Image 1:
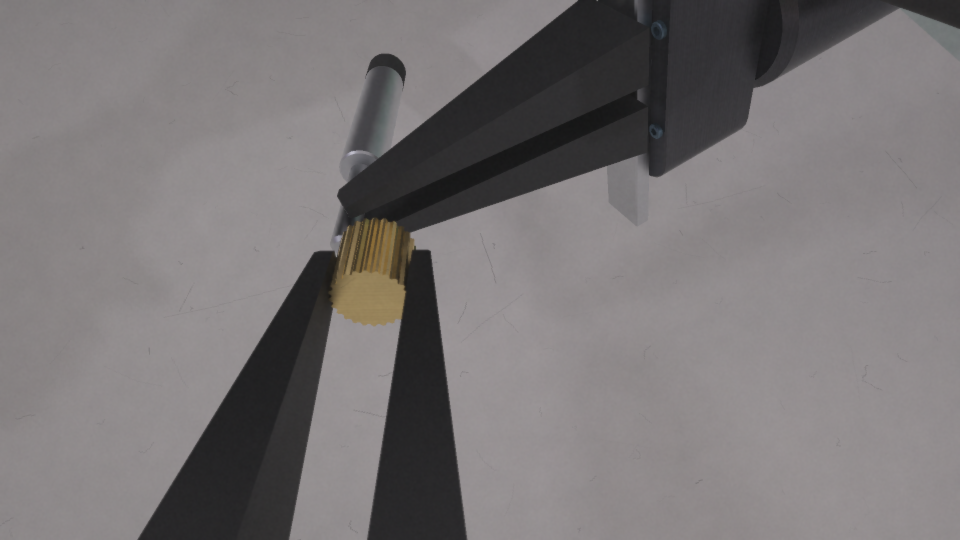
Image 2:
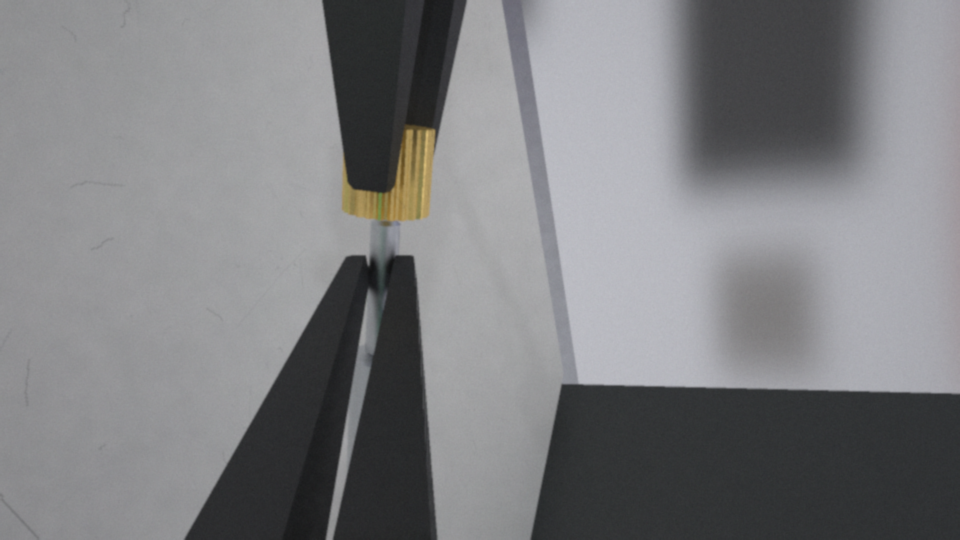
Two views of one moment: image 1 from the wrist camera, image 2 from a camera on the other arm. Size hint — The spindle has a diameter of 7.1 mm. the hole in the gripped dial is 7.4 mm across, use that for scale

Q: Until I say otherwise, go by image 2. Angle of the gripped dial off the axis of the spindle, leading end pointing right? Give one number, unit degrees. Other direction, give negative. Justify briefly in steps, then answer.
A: Leading end at x=386, y=211
10 mm back along its center line: x=388, y=165
If it were straight, that would be at x=388, y=165
The difference has a component of 0.3 px left
At about 4.72 px/mm, that's 0.3 / 4.72 = 0.1 mm
Its tail end leans asin(0.1 / 10) = 1° that way, so its leading end points right
Answer: 1

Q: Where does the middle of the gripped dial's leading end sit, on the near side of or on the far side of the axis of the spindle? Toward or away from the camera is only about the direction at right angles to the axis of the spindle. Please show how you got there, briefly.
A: Image 2: leading end at x=386, y=211, spindle at x=385, y=218
Image 1: leading end at x=378, y=246, spindle at x=343, y=248
Let g be the gap along the axis, d the offset away from image 2's camera, and s the offset to the right in image 2
s ≈ 0.0 mm
In image 2 it looks 1.6 mm out along the axis: 0.98 g + 0.2 d = 1.6
In image 1 it looks 8.5 mm across the axis (right is positive): -0.75 d - 0.66 s = 8.5
Solving: g = 3.9 mm, d = -11.3 mm
Answer: near side

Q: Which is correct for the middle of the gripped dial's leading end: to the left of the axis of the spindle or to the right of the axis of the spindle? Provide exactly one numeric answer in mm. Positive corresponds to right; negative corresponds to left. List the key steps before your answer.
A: Leading end at x=386, y=211, spindle at x=385, y=218
Gap along the axis ≈ 4.0 mm
Pushed straight on, it lands at x=385, y=229
Its miss has a component of 0.2 px left
Scale that way ≈ 4.38 px/mm
Offset = 0.2 / 4.38 = 0.0 mm
Answer: 0.0

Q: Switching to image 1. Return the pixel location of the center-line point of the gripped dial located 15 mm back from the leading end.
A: x=371, y=289

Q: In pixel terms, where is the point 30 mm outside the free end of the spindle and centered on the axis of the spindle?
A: x=320, y=336

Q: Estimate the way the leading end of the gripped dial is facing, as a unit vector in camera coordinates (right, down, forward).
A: [-0.02, -0.70, 0.71]

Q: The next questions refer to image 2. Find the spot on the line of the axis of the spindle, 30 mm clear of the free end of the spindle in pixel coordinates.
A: x=392, y=88

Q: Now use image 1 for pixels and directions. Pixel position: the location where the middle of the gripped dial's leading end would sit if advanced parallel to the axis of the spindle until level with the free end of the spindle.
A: x=380, y=236
